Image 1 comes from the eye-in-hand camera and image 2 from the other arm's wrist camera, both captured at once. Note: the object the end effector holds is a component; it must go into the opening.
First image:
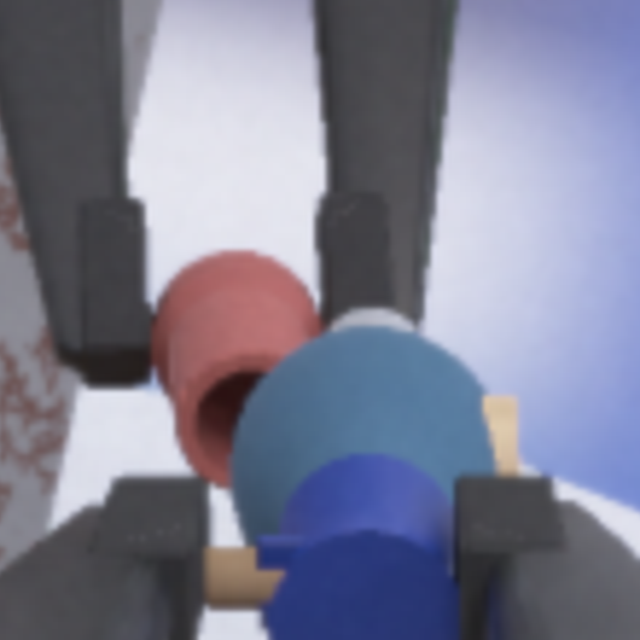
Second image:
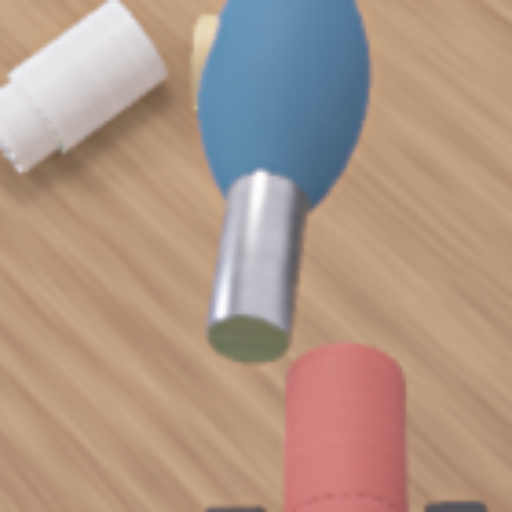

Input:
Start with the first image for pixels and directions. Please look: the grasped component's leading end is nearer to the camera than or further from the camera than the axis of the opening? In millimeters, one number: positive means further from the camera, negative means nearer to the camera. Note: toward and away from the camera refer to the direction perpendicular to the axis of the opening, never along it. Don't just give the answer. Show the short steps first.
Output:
The first image: tip at (372, 361), opening at (251, 423)
The second image: tip at (247, 340), opening at (345, 379)
Let g be the gap along the axis, d the offset away from the first image's camera, and s the offset to the right in the first image
s ≈ 11.0 mm
In the first image it looks -3.4 mm out along the axis: 0.31 g + 0.95 d - 0.07 s = -3.4
In the second image it looks 4.2 mm out along the axis: 0.77 g - 0.63 d + 0.12 s = 4.2
Solving: g = 1.2 mm, d = -3.1 mm
Final answer: -3.1
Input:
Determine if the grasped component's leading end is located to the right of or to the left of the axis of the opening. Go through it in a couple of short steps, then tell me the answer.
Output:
Tip at (372, 361), opening at (251, 423)
Gap along the axis ≈ 1.1 mm
Pushed straight in, it lands at (371, 357)
Its miss has a component of 132.4 px to the right
Scale that way ≈ 12.06 px/mm
Offset = 132.4 / 12.06 = 11.0 mm
Final answer: Right
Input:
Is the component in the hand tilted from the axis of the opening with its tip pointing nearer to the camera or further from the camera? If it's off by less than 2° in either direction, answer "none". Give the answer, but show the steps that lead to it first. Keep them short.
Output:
If it were straight, the component would be seen about 17° from end-on
It's seen about 12° from end-on
Its tail end leans 17 - 12 = 5° nearer to the camera, so its tip points further from the camera
Final answer: Further
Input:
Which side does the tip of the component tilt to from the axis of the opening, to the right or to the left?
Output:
Right
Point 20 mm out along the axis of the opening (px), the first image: (264, 503)
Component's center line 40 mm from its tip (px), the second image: (288, 63)
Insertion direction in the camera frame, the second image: [0.01, 0.80, -0.60]
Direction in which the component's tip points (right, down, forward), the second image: [-0.09, 0.84, -0.53]
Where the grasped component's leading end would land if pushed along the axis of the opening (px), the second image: (247, 348)
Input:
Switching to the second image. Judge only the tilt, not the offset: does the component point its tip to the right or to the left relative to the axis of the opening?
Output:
Left
